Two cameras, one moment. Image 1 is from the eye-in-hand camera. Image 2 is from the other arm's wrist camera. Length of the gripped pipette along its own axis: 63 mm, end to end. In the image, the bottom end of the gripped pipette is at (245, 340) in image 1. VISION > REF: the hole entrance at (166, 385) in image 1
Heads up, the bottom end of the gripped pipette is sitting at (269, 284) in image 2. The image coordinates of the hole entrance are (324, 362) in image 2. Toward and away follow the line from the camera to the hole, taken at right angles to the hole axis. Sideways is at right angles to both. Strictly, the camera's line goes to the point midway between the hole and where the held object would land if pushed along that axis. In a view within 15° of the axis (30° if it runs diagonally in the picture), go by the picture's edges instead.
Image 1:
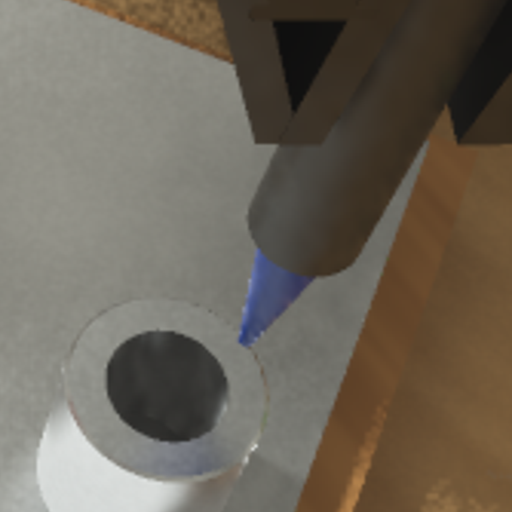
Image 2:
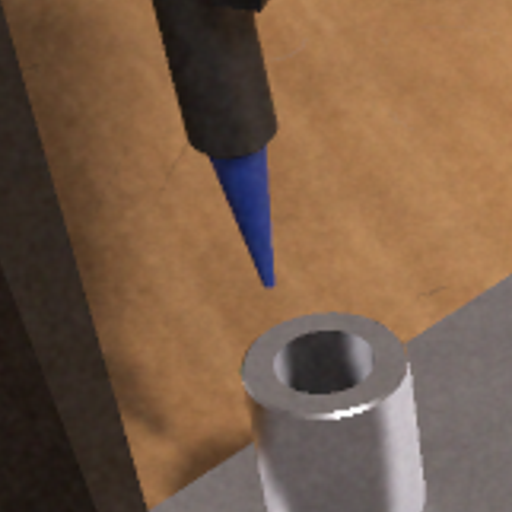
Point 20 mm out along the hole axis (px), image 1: (210, 278)
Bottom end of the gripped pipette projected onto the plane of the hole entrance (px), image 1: (224, 387)
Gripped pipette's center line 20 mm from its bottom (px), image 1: (309, 219)
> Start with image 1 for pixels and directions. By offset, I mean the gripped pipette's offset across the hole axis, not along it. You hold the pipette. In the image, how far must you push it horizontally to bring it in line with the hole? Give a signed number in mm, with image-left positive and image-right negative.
+4.6 mm
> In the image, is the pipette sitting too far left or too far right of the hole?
Right
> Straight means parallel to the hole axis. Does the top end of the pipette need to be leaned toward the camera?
Yes
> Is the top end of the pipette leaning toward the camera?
No
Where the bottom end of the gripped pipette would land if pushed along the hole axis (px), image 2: (281, 353)
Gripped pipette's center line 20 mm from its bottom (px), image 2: (230, 120)
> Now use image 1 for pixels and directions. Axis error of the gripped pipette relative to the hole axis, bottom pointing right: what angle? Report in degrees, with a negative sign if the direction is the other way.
-1
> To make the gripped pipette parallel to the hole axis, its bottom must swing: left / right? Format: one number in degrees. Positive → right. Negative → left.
1
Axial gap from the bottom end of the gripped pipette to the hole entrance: 9.1 mm
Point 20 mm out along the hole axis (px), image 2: (299, 206)
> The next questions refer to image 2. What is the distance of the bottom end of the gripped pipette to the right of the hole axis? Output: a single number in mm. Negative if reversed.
-4.5
